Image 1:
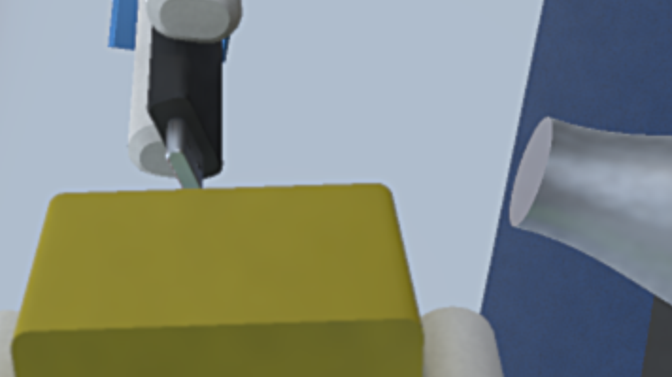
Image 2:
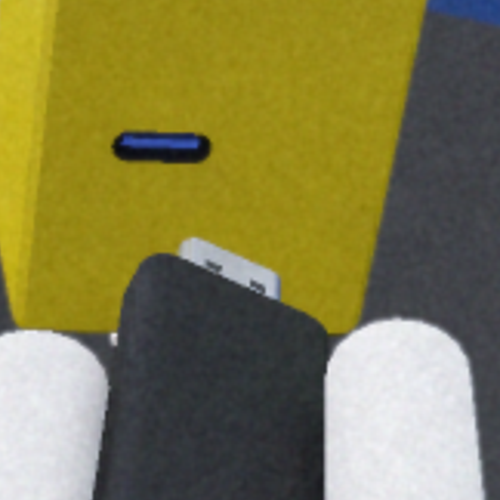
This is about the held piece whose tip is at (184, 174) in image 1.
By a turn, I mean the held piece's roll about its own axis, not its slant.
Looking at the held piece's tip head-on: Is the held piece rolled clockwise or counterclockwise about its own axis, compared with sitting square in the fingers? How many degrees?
Counterclockwise, 30°
